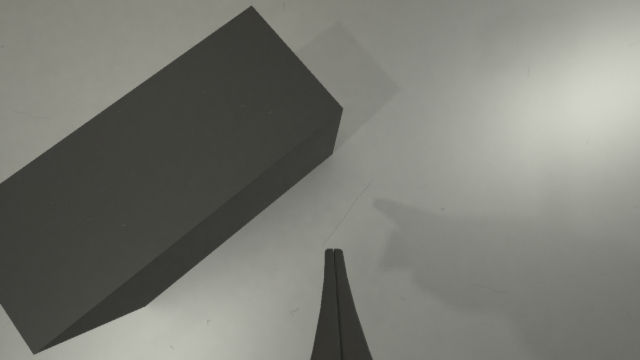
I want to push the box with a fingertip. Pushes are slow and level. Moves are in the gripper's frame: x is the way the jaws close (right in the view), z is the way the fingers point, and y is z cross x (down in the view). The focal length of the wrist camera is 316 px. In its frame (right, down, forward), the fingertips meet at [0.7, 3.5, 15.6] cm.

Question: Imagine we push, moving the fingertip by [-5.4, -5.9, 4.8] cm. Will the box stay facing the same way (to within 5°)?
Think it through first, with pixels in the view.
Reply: The push goes from [333, 251] to [231, 103].
In the view, it goes mostly up.
The center of mass is at [190, 179]. Projected to the push's height, it's at [177, 173].
The push's line passes right of the center of mass.
Pushing up, right of the center of mass, turns it counterclockwise.
Answer: No.
